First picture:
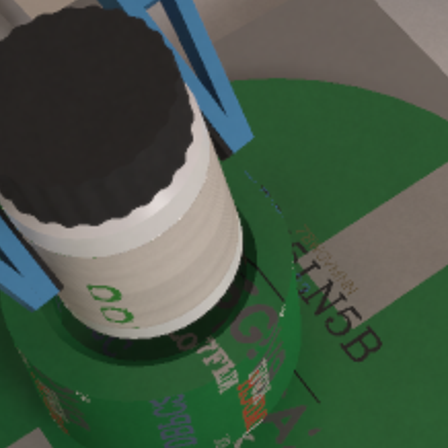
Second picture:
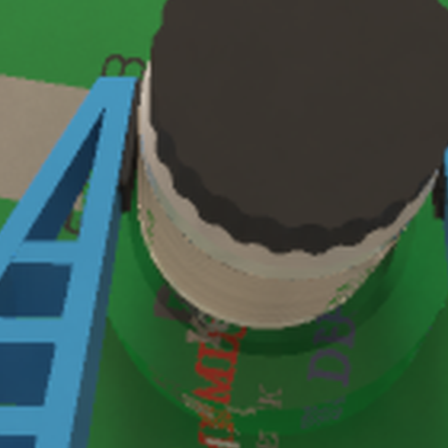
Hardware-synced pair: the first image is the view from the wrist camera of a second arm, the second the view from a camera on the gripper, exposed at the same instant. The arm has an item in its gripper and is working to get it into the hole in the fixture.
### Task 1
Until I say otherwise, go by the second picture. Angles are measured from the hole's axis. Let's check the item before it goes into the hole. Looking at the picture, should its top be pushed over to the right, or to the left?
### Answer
Left
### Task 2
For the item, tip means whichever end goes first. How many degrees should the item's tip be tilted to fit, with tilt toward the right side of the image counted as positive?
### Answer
5°
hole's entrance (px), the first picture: [147, 266]
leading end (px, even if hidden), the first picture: [150, 254]
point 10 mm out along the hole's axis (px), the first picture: [139, 237]
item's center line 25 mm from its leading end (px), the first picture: [116, 185]
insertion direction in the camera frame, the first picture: [-0.02, 0.59, 0.81]
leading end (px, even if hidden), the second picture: [264, 198]
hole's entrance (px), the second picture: [272, 203]
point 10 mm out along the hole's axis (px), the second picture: [272, 183]
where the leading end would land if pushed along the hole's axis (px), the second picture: [264, 203]
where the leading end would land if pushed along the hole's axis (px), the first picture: [152, 262]
